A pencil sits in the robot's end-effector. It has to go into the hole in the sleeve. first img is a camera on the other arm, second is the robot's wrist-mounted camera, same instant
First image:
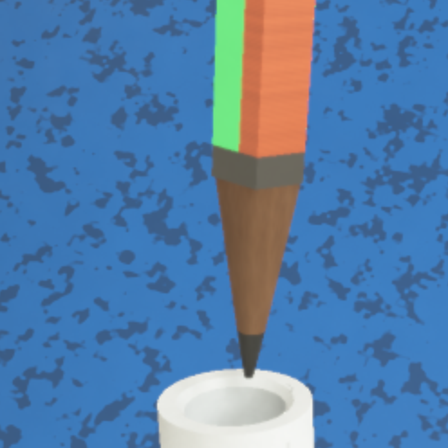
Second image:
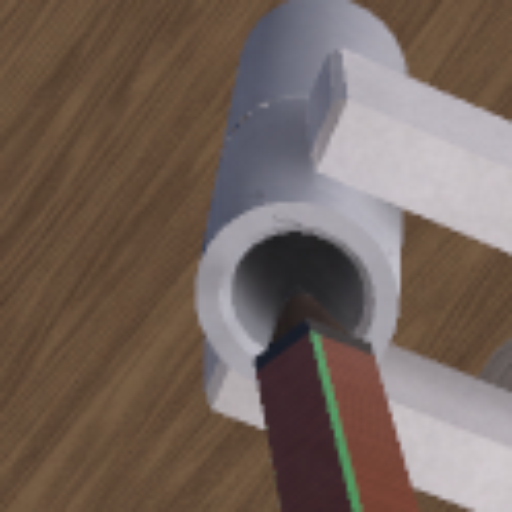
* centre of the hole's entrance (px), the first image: [235, 400]
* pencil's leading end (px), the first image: [248, 376]
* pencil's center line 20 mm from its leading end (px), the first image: [257, 201]
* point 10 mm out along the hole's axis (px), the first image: [230, 314]
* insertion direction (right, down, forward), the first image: [0.00, 0.88, 0.47]
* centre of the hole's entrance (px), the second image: [297, 299]
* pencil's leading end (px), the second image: [296, 291]
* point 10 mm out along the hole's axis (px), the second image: [292, 343]
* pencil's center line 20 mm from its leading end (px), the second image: [314, 369]
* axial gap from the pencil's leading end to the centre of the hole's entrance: 0.3 cm
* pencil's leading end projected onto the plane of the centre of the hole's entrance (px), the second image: [297, 280]
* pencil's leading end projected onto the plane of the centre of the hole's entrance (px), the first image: [249, 398]

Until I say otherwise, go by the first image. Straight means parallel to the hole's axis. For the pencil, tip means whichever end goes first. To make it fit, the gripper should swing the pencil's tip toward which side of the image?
Right

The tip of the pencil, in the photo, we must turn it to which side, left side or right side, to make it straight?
right

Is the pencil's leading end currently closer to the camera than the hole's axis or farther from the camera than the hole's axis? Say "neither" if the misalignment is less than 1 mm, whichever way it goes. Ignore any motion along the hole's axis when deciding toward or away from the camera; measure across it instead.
neither

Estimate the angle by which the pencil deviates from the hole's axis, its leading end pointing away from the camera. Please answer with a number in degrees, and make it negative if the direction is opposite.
5.2

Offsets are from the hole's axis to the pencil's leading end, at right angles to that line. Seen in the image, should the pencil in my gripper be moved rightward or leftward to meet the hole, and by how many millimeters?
Leftward, 2 mm

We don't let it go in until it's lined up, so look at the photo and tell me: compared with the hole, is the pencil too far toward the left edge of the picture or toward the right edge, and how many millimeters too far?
Toward the right edge, 2 mm
